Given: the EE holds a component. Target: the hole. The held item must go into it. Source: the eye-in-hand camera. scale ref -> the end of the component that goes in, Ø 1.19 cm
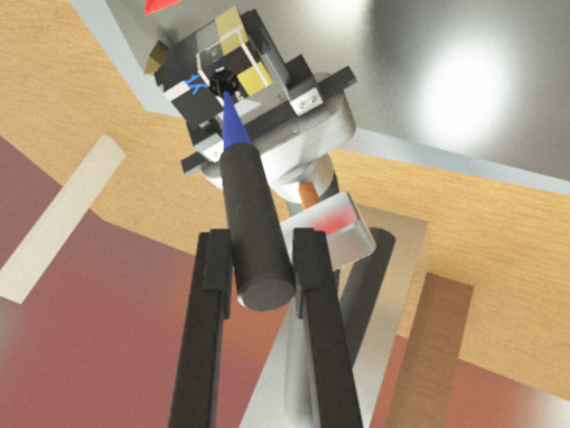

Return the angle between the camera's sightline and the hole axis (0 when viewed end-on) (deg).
26
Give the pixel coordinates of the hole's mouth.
[224, 84]
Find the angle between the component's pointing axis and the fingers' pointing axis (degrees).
9
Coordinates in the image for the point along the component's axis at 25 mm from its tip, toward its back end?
[232, 123]
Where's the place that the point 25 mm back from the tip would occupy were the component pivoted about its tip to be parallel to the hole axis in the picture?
[232, 124]
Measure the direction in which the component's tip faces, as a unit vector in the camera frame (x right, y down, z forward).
[-0.14, -0.64, 0.76]
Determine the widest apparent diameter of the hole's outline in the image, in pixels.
31
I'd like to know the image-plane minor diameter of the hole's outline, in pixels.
28
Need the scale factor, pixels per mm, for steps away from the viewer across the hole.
2.0
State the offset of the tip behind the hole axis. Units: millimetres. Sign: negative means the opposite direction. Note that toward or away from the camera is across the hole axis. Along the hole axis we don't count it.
1
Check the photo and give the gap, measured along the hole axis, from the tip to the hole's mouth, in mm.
8
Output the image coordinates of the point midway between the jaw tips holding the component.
[262, 245]
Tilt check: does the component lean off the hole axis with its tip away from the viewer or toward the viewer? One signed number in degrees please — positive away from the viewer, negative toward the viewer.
0
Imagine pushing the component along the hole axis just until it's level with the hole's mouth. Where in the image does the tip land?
[224, 85]
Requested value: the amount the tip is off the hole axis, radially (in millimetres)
1
